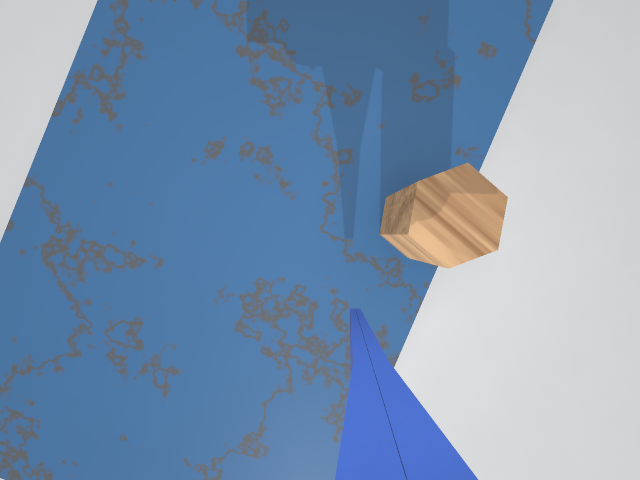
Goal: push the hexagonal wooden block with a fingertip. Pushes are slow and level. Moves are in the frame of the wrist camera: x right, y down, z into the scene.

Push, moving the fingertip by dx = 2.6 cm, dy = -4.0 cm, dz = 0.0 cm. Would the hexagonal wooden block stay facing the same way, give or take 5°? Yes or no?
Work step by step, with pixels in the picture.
The push goes from (354, 311) to (411, 224).
In the picture, it goes mostly up.
The center of mass is at (432, 219).
The push's line passes left of the center of mass.
Pushing up, left of the center of mass, turns it clockwise.
Answer: No
